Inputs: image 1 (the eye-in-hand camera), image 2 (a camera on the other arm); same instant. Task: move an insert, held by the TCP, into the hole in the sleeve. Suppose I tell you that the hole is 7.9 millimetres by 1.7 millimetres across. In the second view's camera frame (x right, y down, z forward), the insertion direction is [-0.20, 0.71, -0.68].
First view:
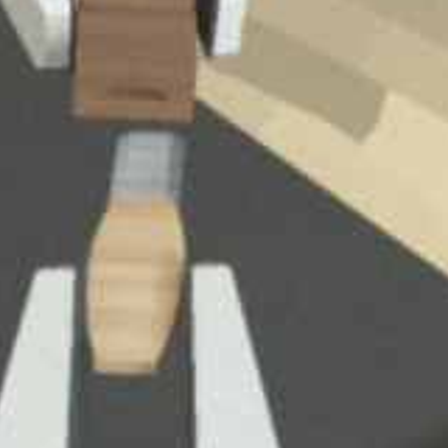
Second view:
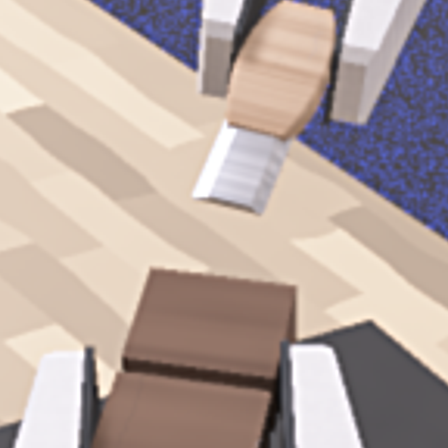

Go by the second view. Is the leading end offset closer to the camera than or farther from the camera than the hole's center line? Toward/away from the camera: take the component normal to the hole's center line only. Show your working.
The second view: leading end at [227, 203], hole at [224, 304]
The first view: leading end at [151, 136], hole at [134, 94]
Let g be the gap along the axis, d the offset away from the second view's camera, and s the offset to the right in the second view
s ≈ -2.3 mm
In the second view it looks 9.1 mm out along the axis: 0.74 g - 0.68 d - 0.01 s = 9.1
In the first view it looks 4.4 mm out along the axis: 0.66 g + 0.74 d + 0.13 s = 4.4
Solving: g = 9.9 mm, d = -2.5 mm
Final answer: Closer

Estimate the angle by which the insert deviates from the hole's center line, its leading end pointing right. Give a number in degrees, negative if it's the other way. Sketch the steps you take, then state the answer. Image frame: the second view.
Leading end at [227, 203]
30 mm back along its center line: [304, 19]
If it were straight, that would be at [283, 14]
The difference has a component of 21.7 px right
At about 9.41 px/mm, that's 21.7 / 9.41 = 2.3 mm
Its rear end leans asin(2.3 / 30) = 4° that way, so its leading end points left
Final answer: -4
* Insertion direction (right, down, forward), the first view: [-0.02, -0.72, 0.69]
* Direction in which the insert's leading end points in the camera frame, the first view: [0.06, -0.72, 0.69]
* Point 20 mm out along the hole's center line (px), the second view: [264, 161]
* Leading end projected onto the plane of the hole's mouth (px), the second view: [205, 278]
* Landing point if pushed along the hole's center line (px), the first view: [151, 74]
